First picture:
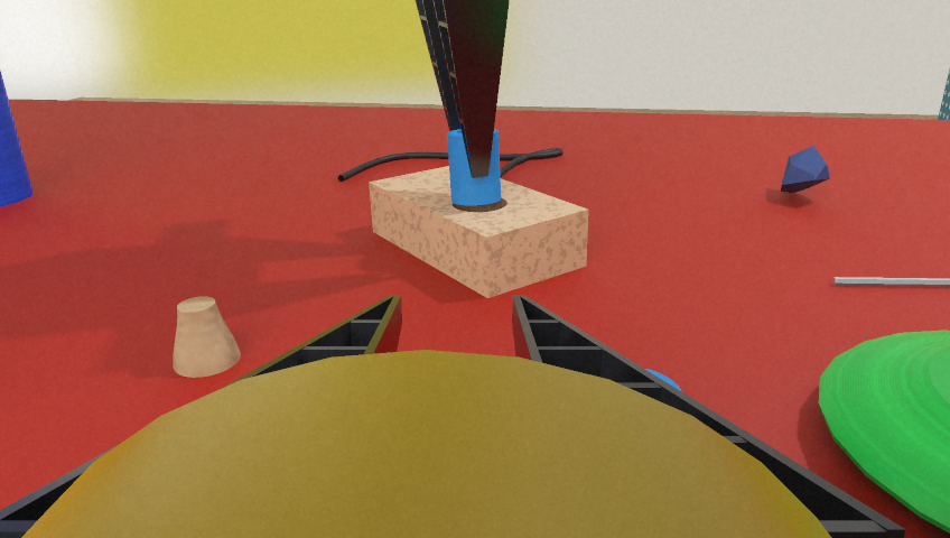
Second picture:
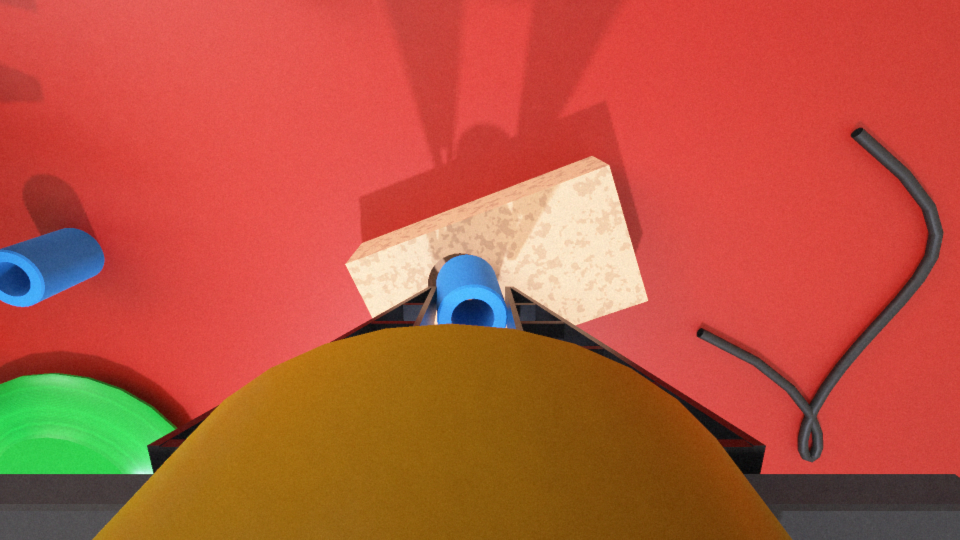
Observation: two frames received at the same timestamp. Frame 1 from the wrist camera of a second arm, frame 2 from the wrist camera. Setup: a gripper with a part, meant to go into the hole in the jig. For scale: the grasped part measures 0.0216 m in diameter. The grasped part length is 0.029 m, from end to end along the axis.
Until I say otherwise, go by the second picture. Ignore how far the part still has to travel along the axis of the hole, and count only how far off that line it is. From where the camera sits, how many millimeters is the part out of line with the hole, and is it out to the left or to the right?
2 mm, to the right
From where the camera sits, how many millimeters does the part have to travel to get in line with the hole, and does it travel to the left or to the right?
2 mm, to the left
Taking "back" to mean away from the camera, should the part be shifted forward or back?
back
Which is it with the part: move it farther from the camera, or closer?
Move it farther from the camera, 1 mm.
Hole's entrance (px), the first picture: [479, 203]
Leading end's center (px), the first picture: [476, 199]
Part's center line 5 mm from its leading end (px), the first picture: [475, 188]
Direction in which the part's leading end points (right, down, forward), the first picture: [0.06, 0.95, 0.31]
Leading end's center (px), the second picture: [466, 283]
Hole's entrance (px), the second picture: [460, 284]
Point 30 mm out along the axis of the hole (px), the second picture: [457, 321]
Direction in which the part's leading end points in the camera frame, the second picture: [-0.09, -0.33, 0.94]
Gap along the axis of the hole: 1 mm
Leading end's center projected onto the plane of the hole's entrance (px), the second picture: [466, 282]
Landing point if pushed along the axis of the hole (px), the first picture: [476, 202]
